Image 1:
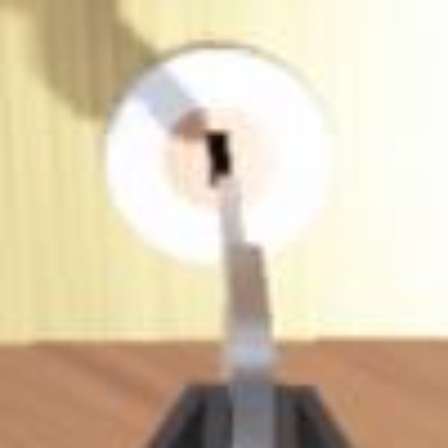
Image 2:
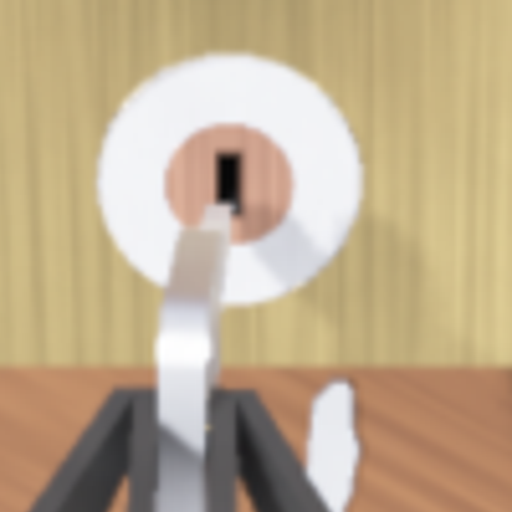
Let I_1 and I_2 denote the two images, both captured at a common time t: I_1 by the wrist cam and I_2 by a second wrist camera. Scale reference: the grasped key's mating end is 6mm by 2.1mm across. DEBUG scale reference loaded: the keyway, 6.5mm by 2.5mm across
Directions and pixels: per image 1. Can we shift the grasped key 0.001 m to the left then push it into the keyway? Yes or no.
No. Swing the grasped key's rear end 2° to the left and 2° toward the viewer, pivoting on its tip. Turn it 2° anticlockwise, as seen from its rear end. Then make that move, and guide it straight in.
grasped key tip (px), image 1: (227, 193)
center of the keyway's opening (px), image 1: (219, 159)
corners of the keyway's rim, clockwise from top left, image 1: (206, 130), (231, 129), (232, 188), (208, 189)
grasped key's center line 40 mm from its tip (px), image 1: (246, 397)
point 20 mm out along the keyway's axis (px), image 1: (218, 236)
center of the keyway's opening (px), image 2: (229, 184)
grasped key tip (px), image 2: (219, 214)
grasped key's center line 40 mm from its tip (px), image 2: (189, 400)
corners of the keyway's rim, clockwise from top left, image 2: (214, 151), (242, 150), (243, 218), (215, 218)
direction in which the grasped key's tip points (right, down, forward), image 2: [0.10, -0.23, 0.97]
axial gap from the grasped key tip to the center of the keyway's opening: 0.008 m
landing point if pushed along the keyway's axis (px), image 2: (220, 181)
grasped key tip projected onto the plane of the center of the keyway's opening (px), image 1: (227, 162)
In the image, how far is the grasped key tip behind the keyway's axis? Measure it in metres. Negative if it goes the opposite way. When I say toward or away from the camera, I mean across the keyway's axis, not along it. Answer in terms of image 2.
0.000
